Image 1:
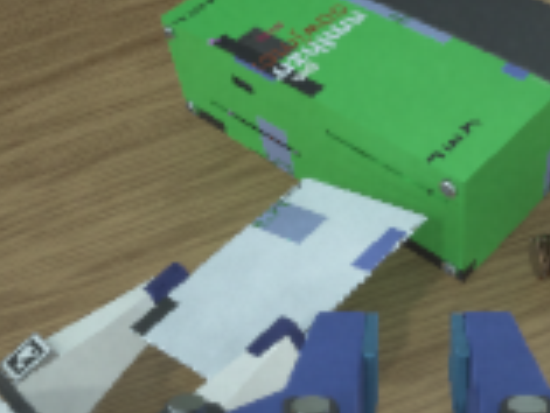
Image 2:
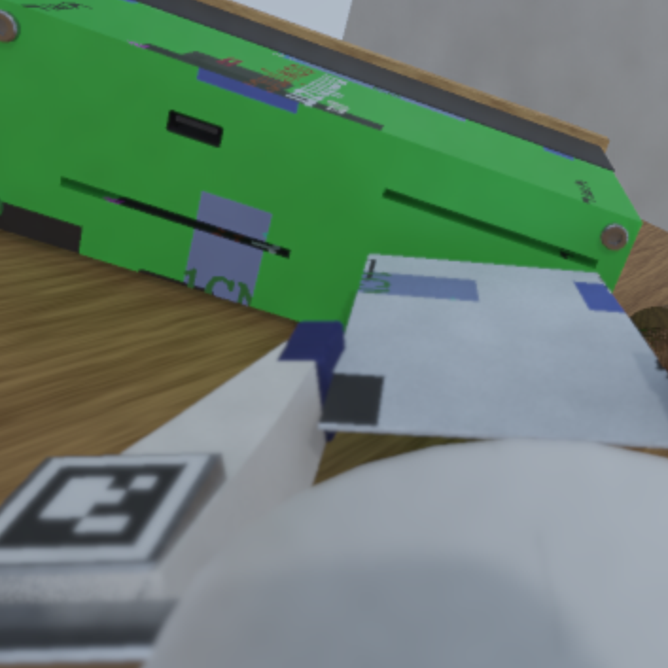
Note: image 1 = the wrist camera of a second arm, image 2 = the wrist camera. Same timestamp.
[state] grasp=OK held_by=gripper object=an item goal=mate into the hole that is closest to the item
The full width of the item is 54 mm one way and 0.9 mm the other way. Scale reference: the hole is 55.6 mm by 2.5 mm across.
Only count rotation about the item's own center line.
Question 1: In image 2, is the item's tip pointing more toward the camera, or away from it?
away

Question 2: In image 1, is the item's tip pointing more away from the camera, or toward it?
away

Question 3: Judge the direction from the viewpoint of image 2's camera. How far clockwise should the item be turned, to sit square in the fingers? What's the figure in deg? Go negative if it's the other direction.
-8
